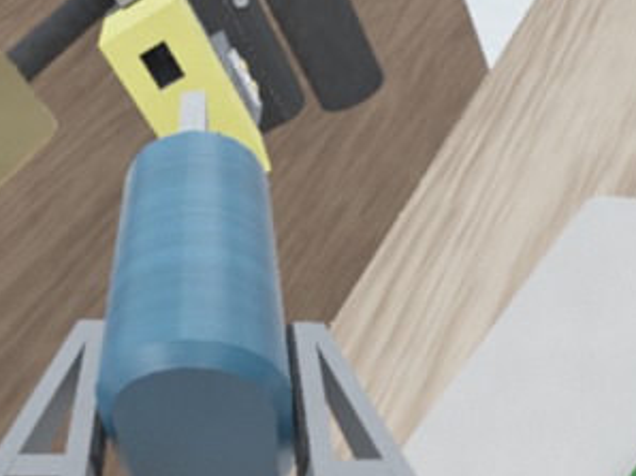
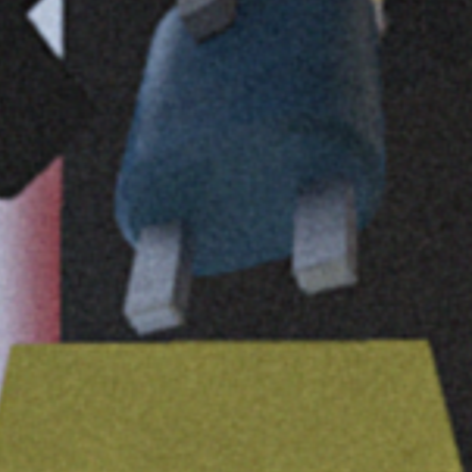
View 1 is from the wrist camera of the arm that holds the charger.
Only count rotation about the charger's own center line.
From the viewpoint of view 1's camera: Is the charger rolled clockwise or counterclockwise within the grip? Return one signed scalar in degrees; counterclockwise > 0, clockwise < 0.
6.6

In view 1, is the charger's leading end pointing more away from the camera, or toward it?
away

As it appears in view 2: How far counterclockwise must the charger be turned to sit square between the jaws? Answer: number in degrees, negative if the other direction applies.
6.6

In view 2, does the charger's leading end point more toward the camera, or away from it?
toward

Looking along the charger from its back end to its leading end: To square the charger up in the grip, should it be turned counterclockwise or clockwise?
clockwise
